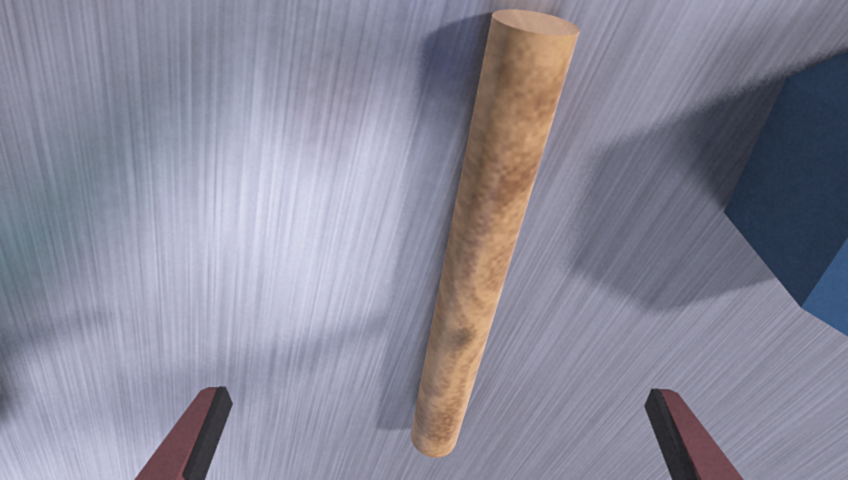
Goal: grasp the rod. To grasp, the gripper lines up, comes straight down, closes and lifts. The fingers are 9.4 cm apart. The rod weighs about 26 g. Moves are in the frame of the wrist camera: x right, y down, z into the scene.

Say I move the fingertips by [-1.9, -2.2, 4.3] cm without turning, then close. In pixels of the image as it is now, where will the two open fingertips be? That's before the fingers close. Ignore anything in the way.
[222, 283] and [524, 283]

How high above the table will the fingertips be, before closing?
0.7 cm

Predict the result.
It's held firmly, and lifts cleanly.
